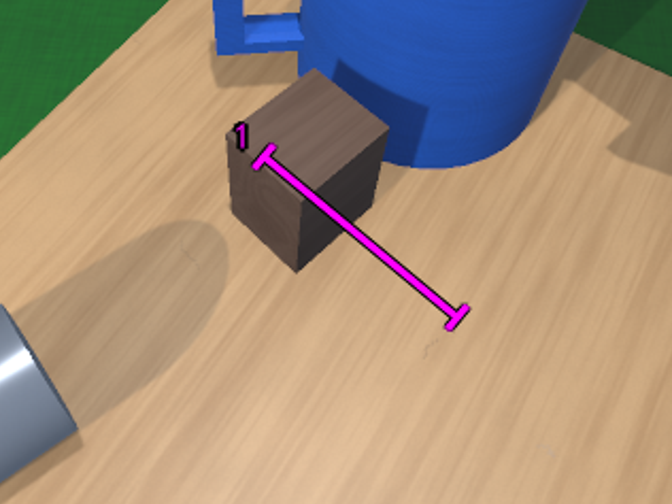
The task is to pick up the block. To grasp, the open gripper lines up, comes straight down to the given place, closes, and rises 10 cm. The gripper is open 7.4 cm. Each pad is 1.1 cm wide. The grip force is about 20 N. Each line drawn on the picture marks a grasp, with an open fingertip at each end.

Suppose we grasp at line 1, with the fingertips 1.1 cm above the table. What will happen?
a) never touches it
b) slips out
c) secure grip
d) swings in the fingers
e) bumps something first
c
